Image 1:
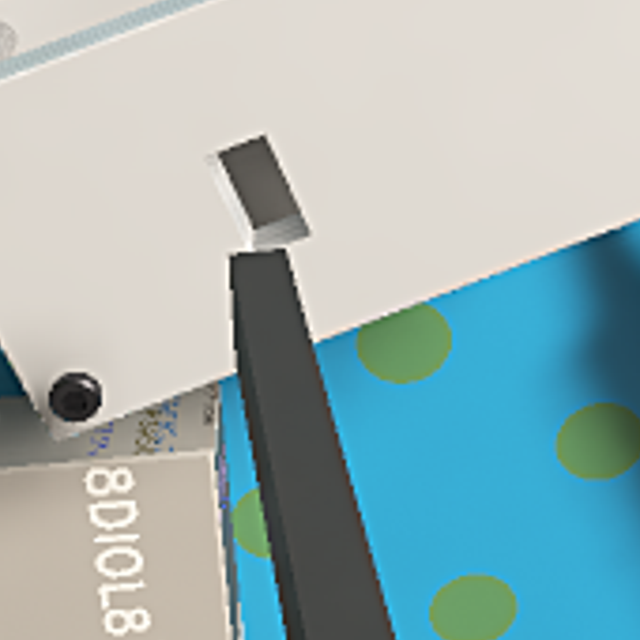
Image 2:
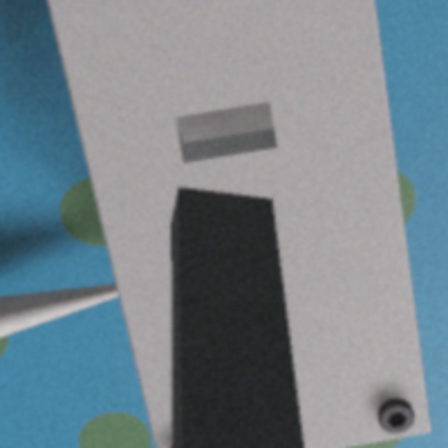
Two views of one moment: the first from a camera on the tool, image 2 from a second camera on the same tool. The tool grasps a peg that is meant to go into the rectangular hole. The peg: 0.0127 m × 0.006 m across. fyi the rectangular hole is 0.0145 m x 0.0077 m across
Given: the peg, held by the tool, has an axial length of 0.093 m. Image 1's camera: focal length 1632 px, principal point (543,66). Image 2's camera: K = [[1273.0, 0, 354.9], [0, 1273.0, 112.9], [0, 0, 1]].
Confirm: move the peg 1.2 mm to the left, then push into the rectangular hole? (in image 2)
No. That move goes the wrong way. Tilt the peg's rear end 7 degrees toward the viewer, pivoting on its tip. Twist it 20 degrees anticlockwise, as seen from its rear end. Move the peg 1.2 mm to the right. Then guide it straight in.
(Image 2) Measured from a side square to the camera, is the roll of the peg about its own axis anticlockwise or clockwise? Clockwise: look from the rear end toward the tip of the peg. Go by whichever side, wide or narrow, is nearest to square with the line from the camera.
clockwise
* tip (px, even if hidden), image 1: (259,302)
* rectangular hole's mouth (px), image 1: (258,196)
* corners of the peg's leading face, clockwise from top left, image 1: (235,257), (278,252), (282,346), (241,351)
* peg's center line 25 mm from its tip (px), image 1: (287,422)
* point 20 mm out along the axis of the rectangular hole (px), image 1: (254,276)
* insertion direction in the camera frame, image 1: [-0.14, -0.36, 0.92]
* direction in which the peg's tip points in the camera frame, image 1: [-0.26, -0.31, 0.91]
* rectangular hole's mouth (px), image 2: (226,132)
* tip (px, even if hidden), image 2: (221,207)
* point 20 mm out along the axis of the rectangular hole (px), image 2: (229,192)
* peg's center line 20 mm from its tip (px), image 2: (227,302)
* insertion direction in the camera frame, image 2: [-0.12, -0.39, 0.91]
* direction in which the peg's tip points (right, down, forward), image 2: [-0.13, -0.51, 0.85]
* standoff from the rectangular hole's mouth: 23.7 mm
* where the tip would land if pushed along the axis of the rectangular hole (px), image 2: (218,134)
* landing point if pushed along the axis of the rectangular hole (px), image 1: (263,205)
